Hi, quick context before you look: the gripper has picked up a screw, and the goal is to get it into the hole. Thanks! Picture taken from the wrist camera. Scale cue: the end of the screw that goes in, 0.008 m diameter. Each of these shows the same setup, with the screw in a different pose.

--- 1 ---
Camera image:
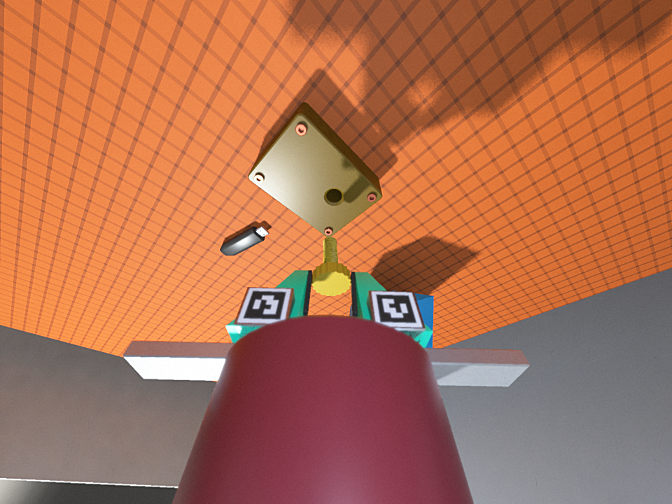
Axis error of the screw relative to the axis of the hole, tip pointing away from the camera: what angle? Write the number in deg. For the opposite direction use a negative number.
0
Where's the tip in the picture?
(329,241)
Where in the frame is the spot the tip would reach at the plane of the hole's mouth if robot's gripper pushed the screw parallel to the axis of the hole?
(330,217)

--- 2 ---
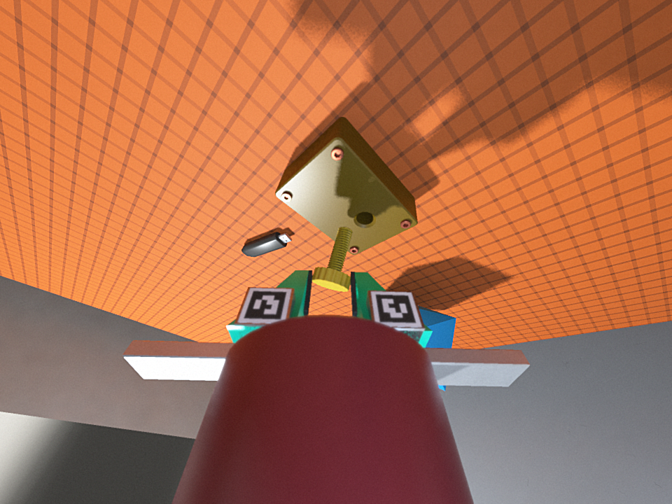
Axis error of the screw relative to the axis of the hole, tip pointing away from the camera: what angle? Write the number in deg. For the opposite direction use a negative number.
-20
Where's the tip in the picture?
(345,230)
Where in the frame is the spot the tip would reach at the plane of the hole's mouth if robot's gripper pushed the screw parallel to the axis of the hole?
(347,219)

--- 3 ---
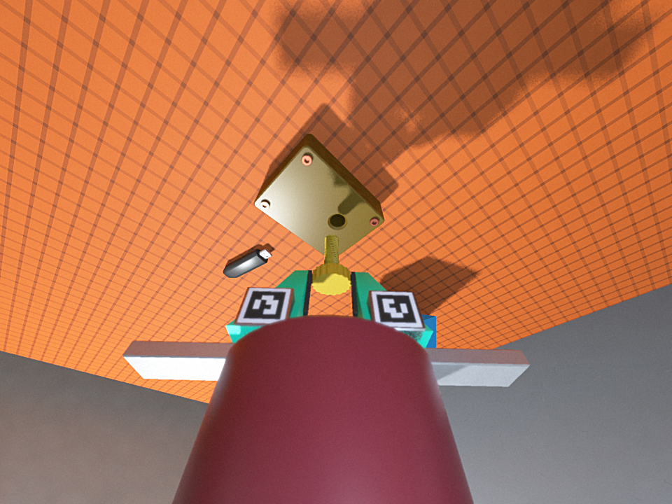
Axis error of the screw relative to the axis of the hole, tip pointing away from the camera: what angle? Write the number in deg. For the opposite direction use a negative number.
-8
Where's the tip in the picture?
(331,238)
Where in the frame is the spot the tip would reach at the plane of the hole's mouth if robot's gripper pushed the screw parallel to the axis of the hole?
(331,223)

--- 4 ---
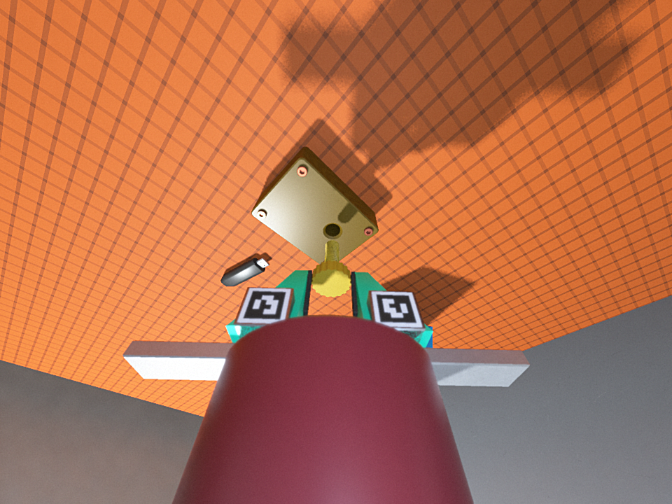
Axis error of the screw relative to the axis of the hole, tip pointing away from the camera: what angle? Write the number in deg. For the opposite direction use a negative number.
0
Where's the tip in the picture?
(332,245)
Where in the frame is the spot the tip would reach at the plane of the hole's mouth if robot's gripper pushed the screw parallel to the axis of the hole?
(332,231)

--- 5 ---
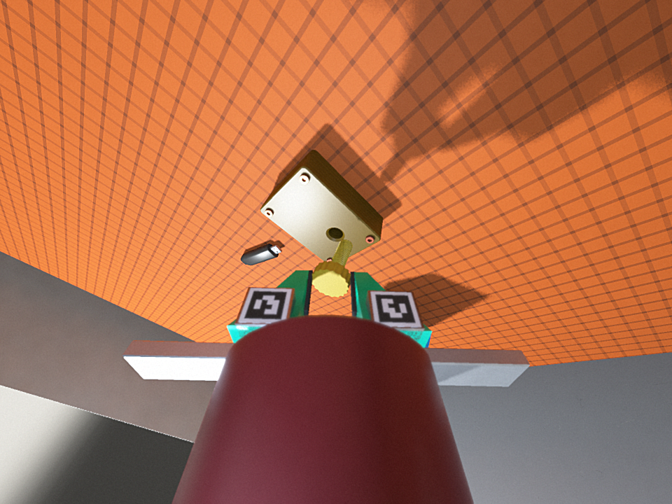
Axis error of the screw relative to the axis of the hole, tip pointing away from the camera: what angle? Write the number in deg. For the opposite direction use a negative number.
4
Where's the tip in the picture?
(346,244)
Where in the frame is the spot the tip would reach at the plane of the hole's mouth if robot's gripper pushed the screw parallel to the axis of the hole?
(350,228)

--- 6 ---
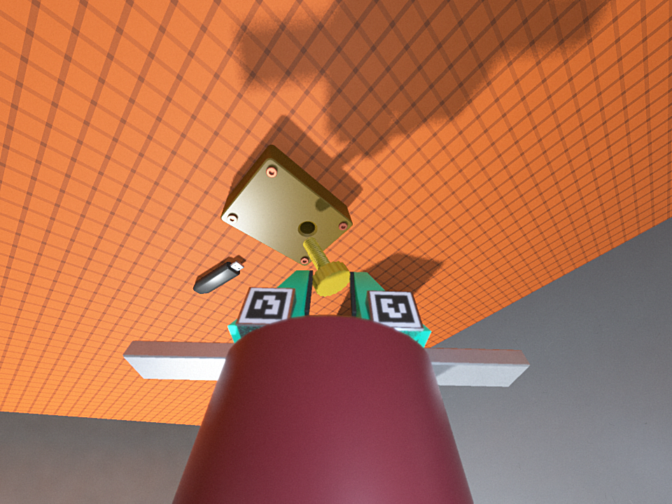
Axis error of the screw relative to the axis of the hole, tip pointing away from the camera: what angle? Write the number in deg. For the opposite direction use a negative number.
-7
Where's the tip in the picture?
(309,242)
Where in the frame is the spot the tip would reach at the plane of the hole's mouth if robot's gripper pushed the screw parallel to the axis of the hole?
(307,224)

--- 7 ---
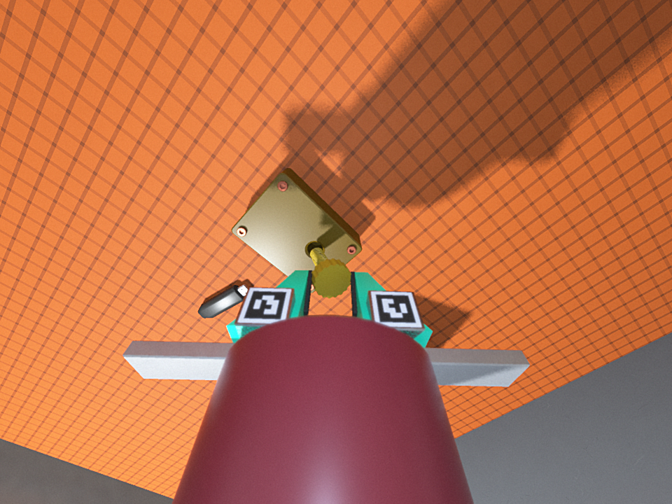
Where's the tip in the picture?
(316,253)
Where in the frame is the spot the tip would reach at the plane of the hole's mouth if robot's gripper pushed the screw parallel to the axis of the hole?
(317,249)

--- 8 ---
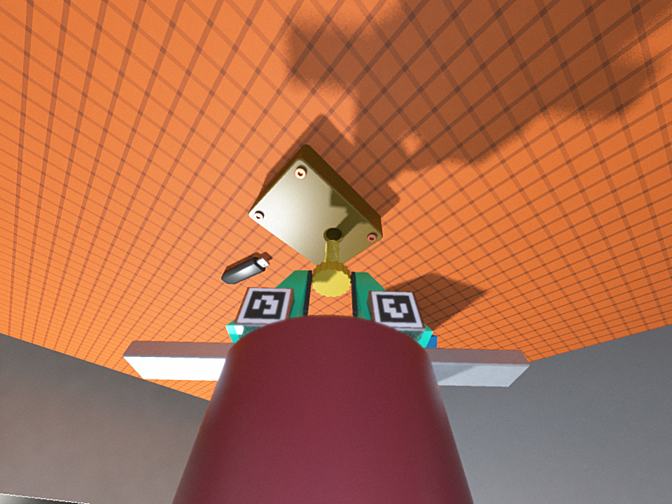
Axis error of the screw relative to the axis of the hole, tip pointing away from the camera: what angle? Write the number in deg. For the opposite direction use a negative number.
3
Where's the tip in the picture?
(332,245)
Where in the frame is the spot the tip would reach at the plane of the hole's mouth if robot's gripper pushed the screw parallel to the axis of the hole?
(333,239)
